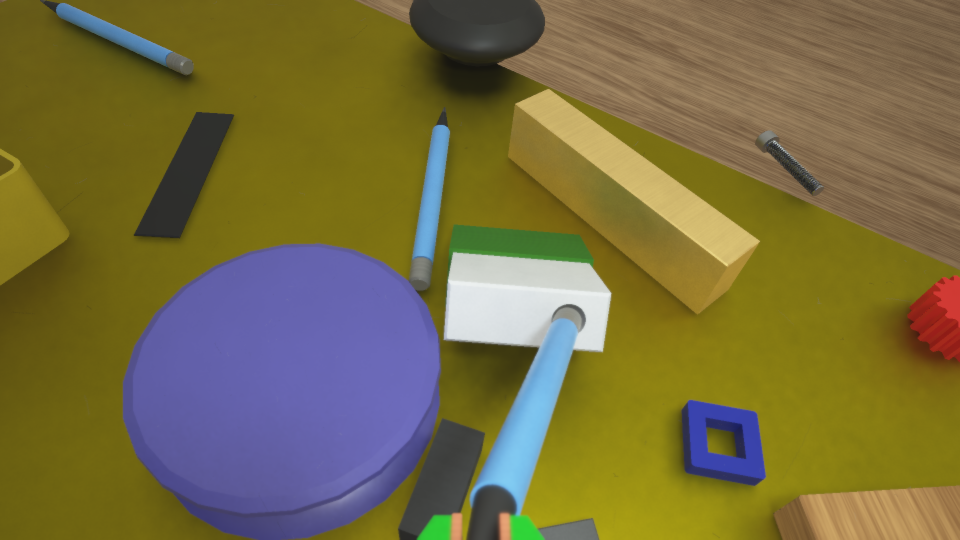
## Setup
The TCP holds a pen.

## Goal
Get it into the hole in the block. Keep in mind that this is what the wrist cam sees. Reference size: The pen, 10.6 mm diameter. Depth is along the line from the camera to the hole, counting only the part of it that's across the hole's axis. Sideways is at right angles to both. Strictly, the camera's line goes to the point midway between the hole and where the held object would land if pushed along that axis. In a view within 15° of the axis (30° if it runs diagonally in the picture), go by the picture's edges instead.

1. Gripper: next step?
Tilt the pen's rear end 14° right and 7° to the far side, pivoting on its leading end. Shift the pen 2 mm to the far side. Then slide it straight in.
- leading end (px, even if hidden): (568, 319)
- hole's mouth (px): (568, 320)
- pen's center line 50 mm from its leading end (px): (547, 371)
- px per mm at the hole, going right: 2.5
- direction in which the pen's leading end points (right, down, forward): [0.26, -0.25, 0.93]
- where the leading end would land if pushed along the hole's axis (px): (566, 316)
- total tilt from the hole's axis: 15°
